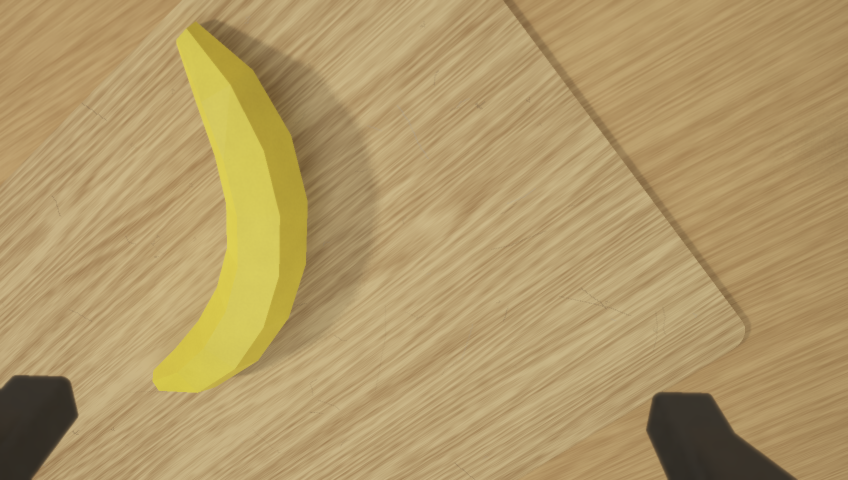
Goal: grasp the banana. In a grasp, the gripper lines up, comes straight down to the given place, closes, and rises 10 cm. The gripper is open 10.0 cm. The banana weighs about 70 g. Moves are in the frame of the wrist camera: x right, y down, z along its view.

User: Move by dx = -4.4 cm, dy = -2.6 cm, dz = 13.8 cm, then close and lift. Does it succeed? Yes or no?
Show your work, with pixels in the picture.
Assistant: Open fingertips: (150, 243) and (411, 250)
Their height above the table: 1.0 cm
Way in: clear.
The fingers overlap it by 1.6 cm from their tips.
Width at the pads: 3.0 cm
Once gripped, the pads press on it about 10° from head-on.
Weight: about 70 g
Center of mass: (242, 249), 0.7 cm horizontally from the middle of where it's gripped
The pads can hold that.
Answer: Yes

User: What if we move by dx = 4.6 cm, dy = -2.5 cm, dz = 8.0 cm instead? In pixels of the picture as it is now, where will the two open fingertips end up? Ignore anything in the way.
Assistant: (375, 248) and (714, 257)

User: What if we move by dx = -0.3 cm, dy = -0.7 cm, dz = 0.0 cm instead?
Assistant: (58, 356) and (631, 371)

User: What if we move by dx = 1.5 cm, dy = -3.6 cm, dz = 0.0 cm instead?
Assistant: (161, 188) and (734, 203)

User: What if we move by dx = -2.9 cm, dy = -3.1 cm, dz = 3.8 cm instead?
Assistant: (35, 224) and (466, 235)
